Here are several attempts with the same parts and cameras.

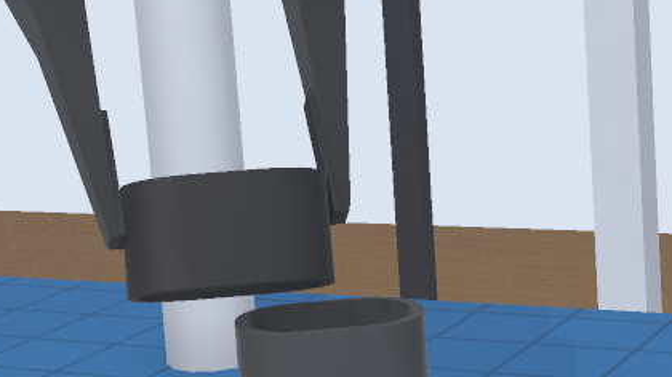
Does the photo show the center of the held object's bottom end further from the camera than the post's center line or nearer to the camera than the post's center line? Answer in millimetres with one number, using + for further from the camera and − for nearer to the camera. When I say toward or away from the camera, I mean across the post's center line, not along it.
9
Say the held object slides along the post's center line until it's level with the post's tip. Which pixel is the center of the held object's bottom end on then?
x=233, y=312
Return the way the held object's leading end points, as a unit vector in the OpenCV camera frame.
[0.09, 0.98, -0.17]

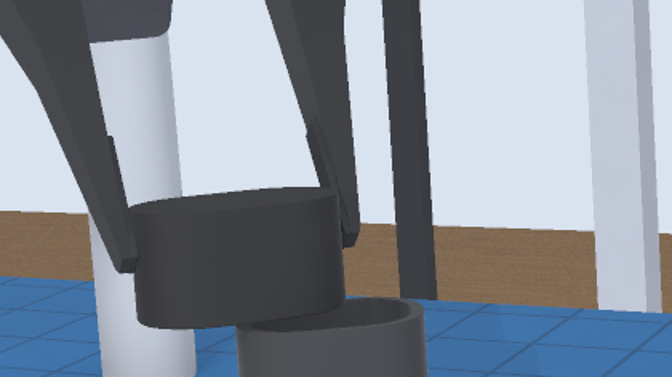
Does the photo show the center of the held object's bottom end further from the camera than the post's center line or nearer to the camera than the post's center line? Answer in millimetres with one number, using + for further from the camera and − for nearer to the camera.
5
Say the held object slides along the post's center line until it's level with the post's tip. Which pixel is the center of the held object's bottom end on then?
x=242, y=315
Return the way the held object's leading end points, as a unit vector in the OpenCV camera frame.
[0.07, 0.99, 0.07]

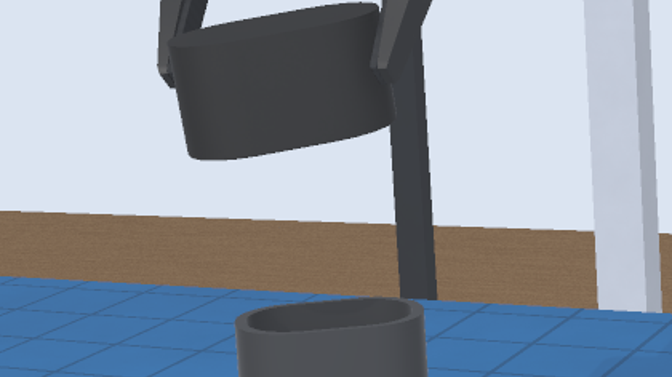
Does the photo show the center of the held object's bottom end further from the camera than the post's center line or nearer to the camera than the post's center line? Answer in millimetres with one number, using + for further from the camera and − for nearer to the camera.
4
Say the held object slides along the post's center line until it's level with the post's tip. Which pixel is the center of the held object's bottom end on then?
x=305, y=312
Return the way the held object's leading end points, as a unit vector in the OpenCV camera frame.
[0.17, 0.97, 0.19]

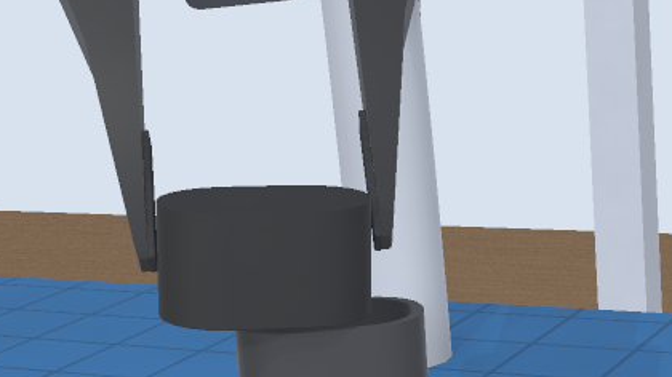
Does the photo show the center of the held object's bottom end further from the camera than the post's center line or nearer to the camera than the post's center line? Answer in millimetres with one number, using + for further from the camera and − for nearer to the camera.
-2
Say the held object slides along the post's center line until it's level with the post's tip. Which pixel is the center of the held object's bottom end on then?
x=265, y=321
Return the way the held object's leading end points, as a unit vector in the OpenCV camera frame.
[0.01, 0.99, 0.14]

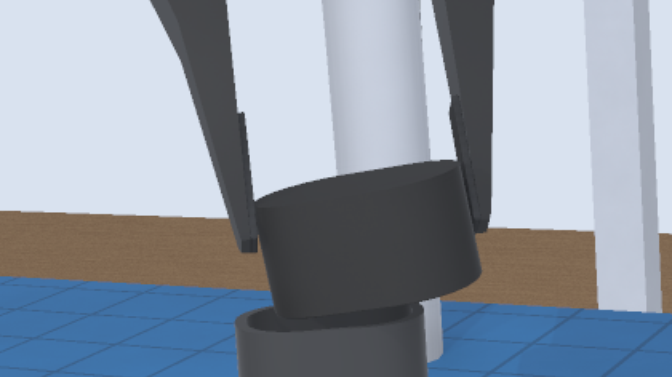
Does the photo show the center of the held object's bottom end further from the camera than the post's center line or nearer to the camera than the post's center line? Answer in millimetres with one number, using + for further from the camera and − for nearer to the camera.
1
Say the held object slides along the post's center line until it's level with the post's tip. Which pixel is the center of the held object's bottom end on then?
x=379, y=311
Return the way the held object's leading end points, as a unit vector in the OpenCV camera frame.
[0.21, 0.97, 0.10]

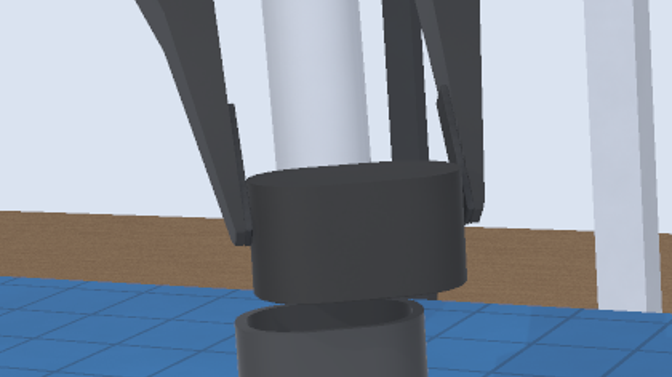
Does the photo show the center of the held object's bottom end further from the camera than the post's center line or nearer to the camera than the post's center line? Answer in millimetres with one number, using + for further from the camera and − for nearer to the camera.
-3
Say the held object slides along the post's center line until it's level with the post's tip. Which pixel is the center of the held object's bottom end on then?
x=362, y=316
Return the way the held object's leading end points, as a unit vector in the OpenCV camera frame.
[0.06, 0.99, 0.10]

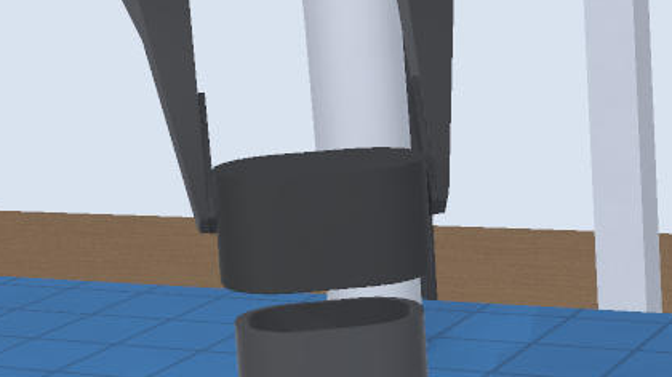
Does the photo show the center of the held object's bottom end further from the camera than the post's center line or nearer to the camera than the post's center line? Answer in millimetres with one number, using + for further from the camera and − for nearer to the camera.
0
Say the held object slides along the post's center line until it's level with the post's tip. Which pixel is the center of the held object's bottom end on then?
x=329, y=314
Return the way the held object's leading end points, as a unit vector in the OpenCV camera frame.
[0.07, 0.99, 0.13]
